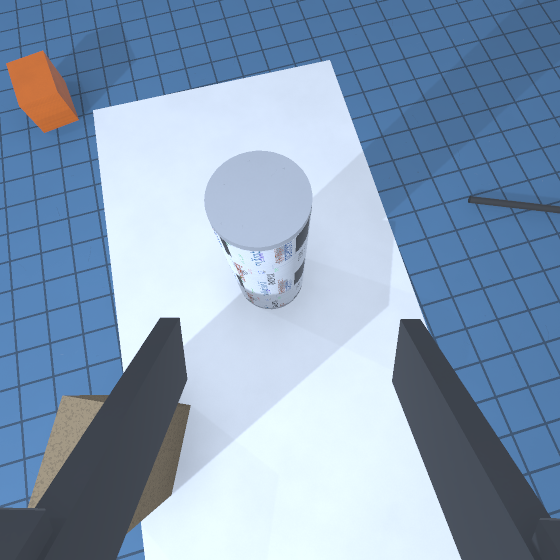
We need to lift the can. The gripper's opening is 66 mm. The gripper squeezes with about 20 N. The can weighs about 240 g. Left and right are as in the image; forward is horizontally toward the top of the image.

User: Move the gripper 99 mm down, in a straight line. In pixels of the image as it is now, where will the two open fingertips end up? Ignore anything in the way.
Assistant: (231, 367) and (347, 368)

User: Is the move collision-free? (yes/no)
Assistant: yes
